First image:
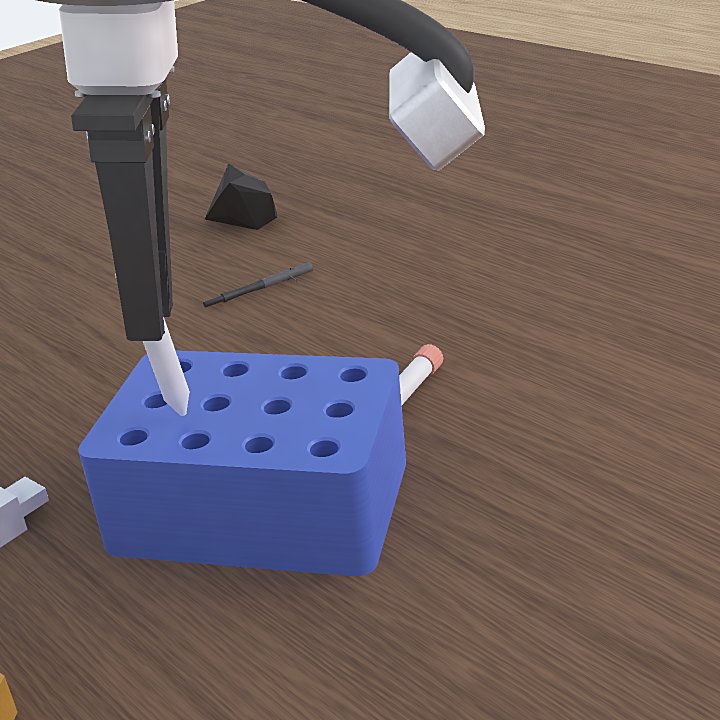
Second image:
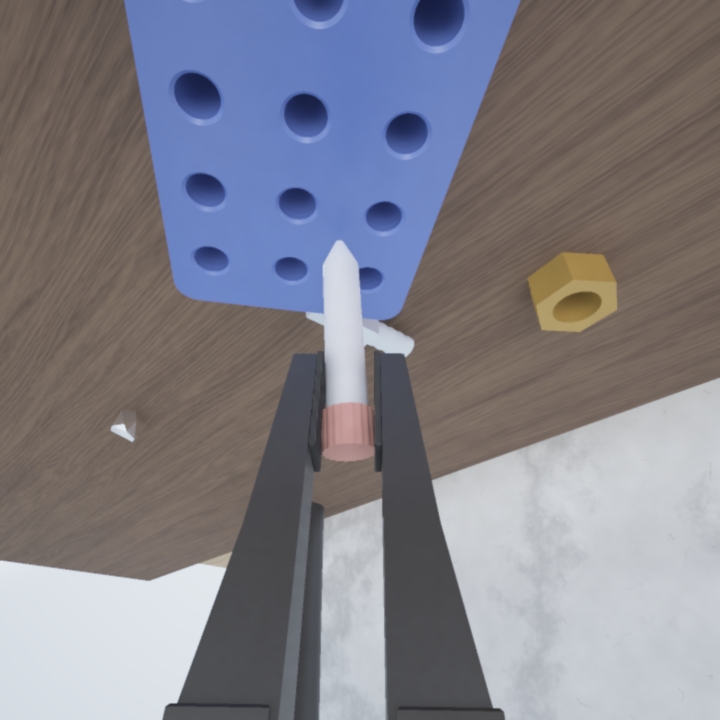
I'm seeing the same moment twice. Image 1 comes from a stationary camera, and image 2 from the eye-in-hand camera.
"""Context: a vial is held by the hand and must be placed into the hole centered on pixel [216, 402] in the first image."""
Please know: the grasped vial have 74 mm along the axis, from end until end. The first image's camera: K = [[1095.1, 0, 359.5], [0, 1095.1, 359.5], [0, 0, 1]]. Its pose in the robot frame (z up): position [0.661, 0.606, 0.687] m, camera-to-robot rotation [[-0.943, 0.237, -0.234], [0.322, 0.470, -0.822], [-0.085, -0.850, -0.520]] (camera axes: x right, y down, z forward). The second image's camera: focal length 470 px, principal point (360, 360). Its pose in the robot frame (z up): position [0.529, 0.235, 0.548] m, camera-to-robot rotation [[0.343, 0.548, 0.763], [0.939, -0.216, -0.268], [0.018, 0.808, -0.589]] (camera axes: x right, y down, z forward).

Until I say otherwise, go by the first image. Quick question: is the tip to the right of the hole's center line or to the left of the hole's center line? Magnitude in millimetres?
left, 15.3 mm
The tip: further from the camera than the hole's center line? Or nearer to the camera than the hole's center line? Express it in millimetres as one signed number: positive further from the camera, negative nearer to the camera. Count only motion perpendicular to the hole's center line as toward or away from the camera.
-9.8
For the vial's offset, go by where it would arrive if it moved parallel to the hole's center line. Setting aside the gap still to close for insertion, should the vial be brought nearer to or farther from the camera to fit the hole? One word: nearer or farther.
farther
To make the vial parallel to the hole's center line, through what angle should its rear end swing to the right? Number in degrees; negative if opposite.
7
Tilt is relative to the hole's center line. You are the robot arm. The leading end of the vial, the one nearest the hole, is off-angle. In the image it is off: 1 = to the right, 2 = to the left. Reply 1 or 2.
1
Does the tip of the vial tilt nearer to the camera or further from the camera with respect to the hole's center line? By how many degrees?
further, 1 deg
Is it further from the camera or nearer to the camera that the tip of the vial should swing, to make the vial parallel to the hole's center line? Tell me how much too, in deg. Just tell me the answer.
nearer, 1 deg
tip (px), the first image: (183, 414)
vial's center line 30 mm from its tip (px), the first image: (163, 358)
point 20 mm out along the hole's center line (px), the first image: (209, 365)
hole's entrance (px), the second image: (297, 206)
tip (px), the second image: (339, 243)
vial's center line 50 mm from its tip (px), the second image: (345, 372)
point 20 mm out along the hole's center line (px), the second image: (293, 247)
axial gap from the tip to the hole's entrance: 3.5 mm
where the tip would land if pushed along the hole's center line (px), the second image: (339, 236)
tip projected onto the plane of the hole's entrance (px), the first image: (184, 420)
